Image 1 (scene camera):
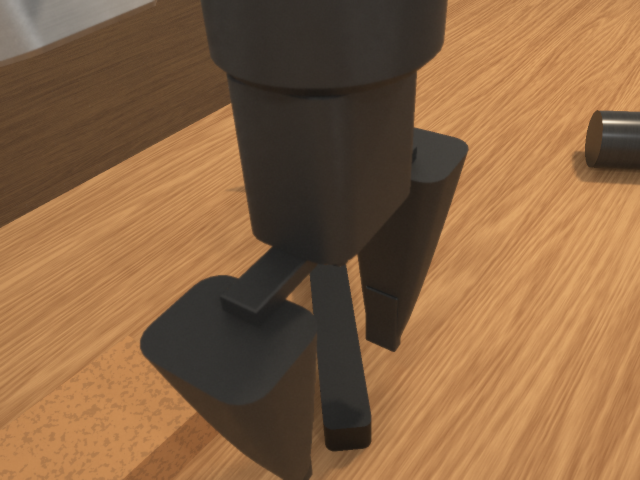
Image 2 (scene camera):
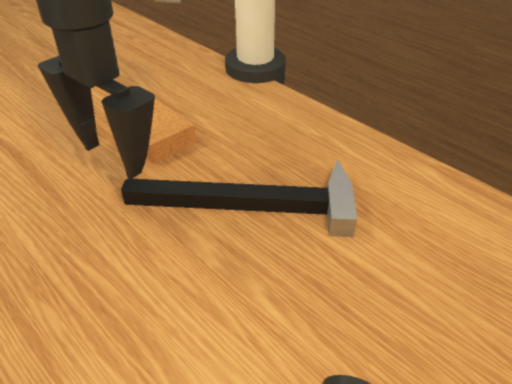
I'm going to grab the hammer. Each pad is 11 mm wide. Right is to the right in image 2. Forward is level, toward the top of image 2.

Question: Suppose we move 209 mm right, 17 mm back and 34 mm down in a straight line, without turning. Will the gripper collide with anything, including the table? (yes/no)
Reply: yes
